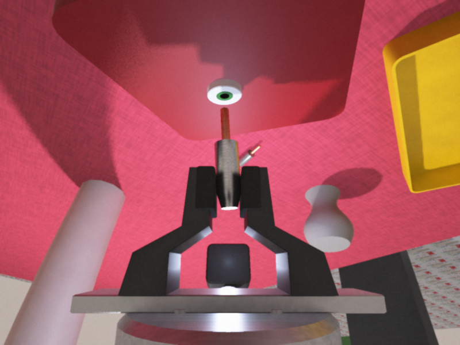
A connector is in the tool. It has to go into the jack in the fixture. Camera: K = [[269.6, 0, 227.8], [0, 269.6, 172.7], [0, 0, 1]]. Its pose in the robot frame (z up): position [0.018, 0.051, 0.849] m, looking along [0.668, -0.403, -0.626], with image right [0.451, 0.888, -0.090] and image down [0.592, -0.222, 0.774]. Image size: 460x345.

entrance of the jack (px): (224, 96)
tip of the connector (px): (224, 108)
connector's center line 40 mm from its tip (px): (228, 190)
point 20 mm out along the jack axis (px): (226, 134)
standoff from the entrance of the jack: 6.7 mm
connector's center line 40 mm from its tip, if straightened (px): (227, 190)
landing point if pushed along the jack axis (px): (223, 96)

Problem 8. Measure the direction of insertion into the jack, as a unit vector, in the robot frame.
[-0.40, 0.07, -0.91]

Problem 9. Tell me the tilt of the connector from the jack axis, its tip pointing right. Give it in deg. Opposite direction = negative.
-1

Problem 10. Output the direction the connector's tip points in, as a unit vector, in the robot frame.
[-0.41, 0.06, -0.91]

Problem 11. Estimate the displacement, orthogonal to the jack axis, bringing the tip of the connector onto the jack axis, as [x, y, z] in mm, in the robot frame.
[0.1, 0.3, 0.0]

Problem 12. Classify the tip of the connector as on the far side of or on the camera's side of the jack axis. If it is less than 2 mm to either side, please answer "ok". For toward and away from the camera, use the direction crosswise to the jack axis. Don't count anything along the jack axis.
ok
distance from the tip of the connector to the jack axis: 0.3 mm
